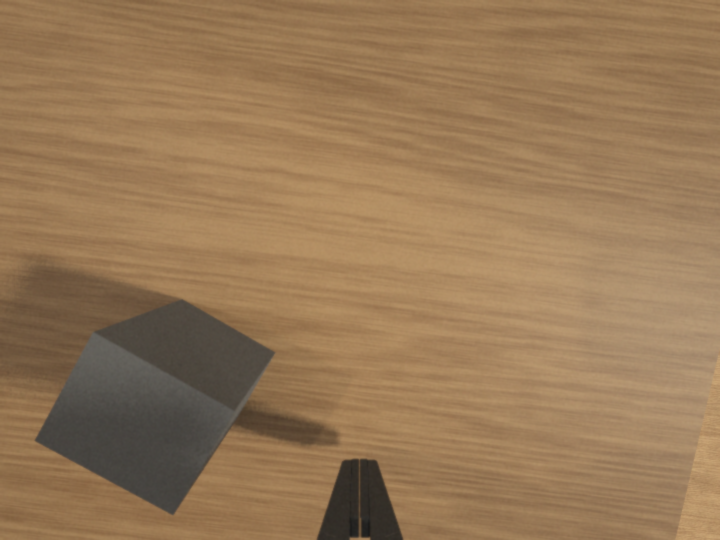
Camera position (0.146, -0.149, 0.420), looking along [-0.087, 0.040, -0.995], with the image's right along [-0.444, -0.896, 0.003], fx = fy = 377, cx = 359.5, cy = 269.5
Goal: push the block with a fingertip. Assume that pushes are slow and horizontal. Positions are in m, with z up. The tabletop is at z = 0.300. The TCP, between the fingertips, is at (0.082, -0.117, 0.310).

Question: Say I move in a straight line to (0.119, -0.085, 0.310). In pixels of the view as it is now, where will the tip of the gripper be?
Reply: (212, 408)

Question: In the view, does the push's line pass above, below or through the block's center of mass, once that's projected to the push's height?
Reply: Below it

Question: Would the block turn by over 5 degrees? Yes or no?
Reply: Yes

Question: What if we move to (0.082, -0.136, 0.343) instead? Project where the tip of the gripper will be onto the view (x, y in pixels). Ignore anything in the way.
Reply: (437, 520)

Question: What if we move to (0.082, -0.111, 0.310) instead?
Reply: (342, 474)

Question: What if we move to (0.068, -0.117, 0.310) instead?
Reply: (379, 504)
